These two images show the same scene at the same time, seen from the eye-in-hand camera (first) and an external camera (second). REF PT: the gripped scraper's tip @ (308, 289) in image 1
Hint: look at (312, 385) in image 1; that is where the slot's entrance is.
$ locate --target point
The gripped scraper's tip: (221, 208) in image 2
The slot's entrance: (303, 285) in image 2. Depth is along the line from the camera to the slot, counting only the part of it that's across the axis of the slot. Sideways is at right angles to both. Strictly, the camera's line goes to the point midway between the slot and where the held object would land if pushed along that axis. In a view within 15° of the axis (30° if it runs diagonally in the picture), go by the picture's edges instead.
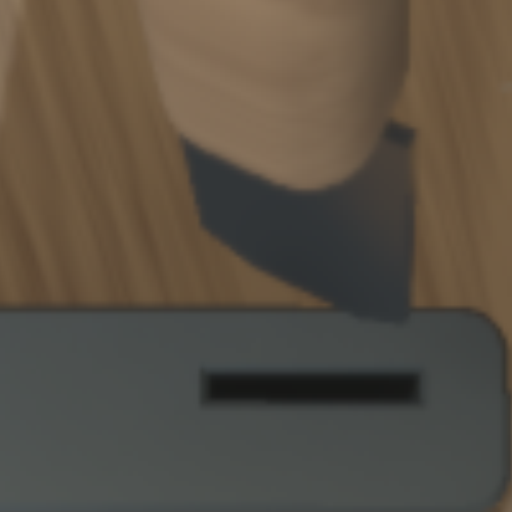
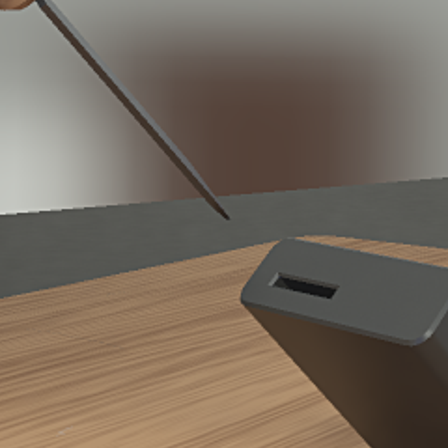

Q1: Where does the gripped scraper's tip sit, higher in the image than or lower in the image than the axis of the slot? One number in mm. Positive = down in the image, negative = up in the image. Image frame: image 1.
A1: -3.0
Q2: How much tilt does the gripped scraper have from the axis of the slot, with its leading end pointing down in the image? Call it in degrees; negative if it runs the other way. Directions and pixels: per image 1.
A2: +1
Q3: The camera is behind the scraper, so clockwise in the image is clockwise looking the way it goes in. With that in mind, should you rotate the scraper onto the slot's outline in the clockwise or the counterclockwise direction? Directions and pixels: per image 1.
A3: Rotate it in the counterclockwise direction.
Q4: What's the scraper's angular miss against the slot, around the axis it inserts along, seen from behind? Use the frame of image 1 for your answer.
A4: 26 degrees clockwise
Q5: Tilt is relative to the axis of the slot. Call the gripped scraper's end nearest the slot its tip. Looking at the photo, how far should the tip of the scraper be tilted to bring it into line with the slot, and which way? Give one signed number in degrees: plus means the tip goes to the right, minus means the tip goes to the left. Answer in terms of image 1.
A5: -2°
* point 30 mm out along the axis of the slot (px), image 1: (320, 324)
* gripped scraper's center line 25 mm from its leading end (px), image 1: (300, 219)
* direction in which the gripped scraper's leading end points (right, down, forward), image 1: [0.05, 0.33, 0.94]
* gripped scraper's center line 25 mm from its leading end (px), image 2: (151, 127)
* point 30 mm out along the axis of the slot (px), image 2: (225, 194)
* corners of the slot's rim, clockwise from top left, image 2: (277, 274), (336, 287), (329, 297), (270, 284)
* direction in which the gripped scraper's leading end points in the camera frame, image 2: [0.45, 0.70, 0.56]
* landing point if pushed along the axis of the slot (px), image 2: (298, 297)
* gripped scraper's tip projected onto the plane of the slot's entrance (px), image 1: (302, 352)
